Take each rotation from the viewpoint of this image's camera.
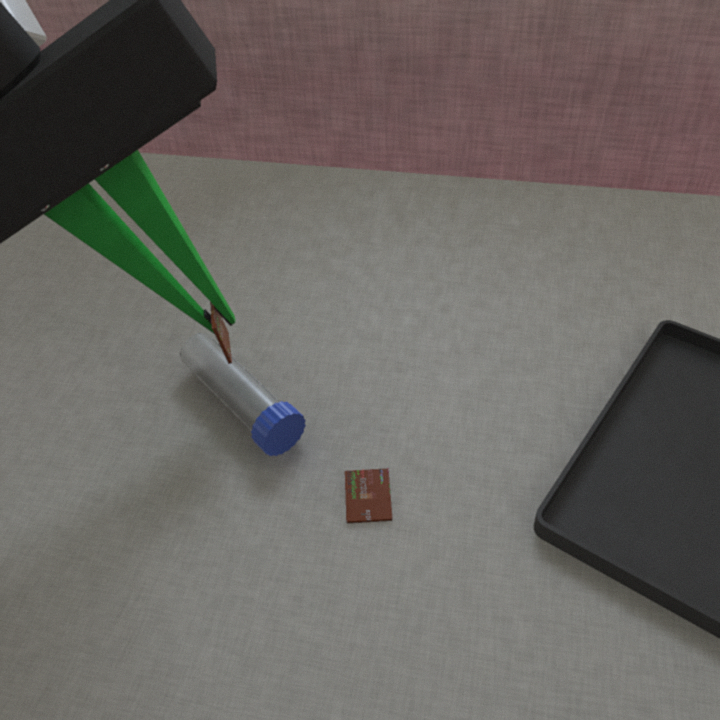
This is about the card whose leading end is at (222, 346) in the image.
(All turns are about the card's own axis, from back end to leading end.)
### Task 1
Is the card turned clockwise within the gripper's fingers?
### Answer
yes
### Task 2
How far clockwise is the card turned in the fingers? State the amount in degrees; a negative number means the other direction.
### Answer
16.1
